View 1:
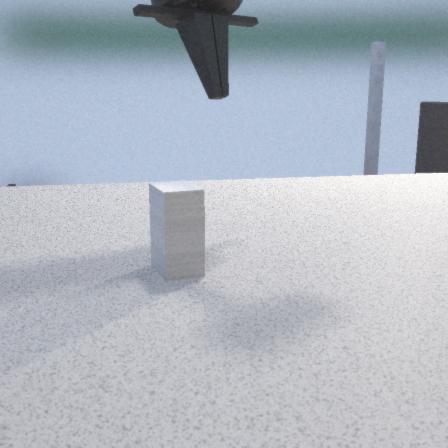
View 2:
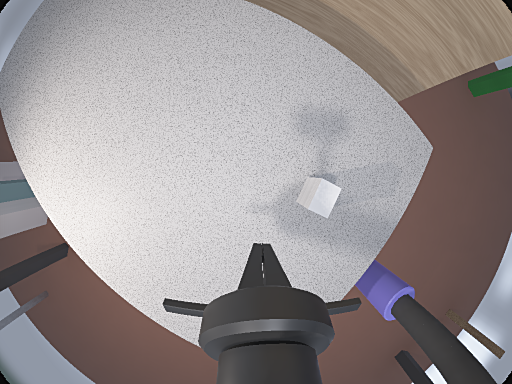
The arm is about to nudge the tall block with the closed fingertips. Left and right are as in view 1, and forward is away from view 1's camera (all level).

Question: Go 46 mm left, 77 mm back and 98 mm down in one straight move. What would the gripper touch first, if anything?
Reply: The tall block
